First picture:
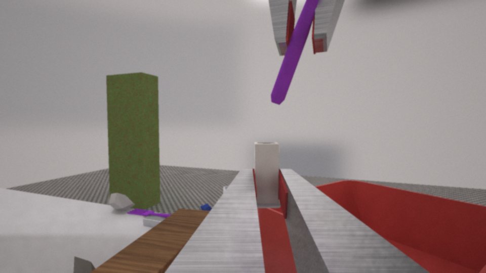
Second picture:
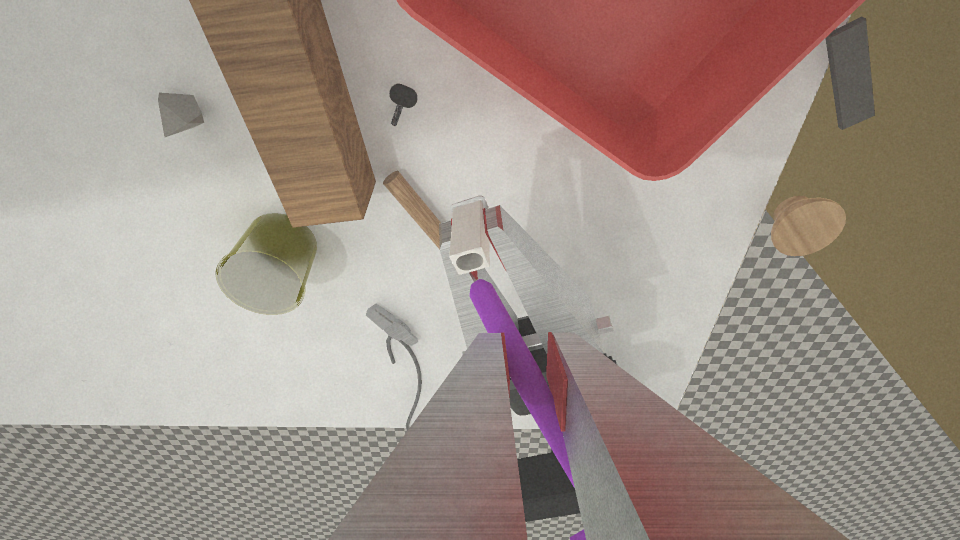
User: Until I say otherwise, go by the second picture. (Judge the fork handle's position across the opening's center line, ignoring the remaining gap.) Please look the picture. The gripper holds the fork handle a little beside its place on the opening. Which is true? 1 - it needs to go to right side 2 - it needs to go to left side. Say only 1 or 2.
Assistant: 2
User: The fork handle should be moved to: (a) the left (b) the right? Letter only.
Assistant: a
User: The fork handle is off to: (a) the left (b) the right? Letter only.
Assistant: b
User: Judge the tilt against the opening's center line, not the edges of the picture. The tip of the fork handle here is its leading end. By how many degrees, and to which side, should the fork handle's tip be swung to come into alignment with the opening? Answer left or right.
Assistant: 20 degrees, right
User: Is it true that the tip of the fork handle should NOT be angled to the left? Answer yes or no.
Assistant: yes
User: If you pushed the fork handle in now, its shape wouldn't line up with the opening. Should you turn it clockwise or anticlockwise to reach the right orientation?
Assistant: Turn it clockwise.
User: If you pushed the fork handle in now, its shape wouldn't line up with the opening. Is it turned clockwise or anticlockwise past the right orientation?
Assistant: It's turned anticlockwise past it.
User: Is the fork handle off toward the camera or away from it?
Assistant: toward
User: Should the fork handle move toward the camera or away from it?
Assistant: away
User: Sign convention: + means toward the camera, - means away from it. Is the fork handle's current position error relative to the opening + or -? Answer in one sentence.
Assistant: The error is +.
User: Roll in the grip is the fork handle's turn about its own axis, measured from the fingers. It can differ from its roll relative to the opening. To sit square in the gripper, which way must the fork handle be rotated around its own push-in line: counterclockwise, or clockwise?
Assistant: It must be rotated clockwise, by 25 degrees.
